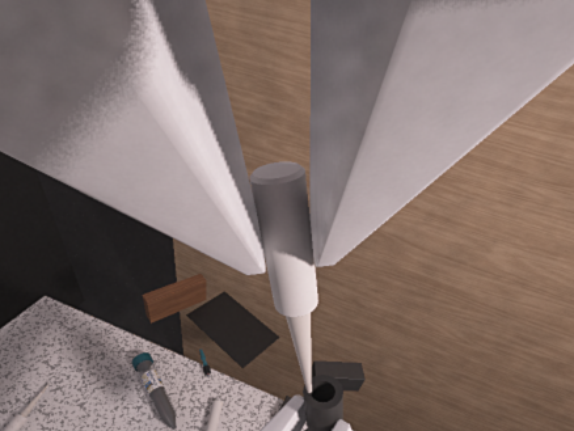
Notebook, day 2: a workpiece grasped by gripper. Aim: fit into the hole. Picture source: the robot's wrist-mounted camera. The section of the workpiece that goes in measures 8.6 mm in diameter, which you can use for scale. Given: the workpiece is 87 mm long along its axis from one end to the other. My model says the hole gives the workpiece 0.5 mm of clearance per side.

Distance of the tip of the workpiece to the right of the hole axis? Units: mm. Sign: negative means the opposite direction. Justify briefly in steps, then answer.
Tip at (309, 391), hole at (322, 391)
Gap along the axis ≈ 1.4 mm
Pushed straight in, it lands at (309, 393)
Its miss has a component of 13.3 px to the left
Scale that way ≈ 2.58 px/mm
Offset = 13.3 / 2.58 = 5.2 mm
Answer: -5.2
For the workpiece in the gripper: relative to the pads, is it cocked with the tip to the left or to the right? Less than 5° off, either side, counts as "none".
none
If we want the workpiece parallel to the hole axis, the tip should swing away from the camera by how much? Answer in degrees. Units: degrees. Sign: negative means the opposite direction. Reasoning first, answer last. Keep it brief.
If it were straight, the workpiece would be seen about 35° from end-on
It's seen about 35° from end-on
Its back end leans 35 - 35 = 0°
Answer: 0
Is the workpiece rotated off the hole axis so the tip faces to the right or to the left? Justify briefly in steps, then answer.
Tip at (309, 391)
50 mm back along its center line: (294, 290)
If it were straight, that would be at (298, 289)
The difference has a component of 4.4 px to the left
At about 3.31 px/mm, that's 4.4 / 3.31 = 1.3 mm
Its back end leans asin(1.3 / 50) = 1° that way, so its tip points to the right
Answer: right
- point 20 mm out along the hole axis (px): (320, 356)
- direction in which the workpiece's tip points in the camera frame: [0.13, 0.81, 0.57]
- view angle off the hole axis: 35°
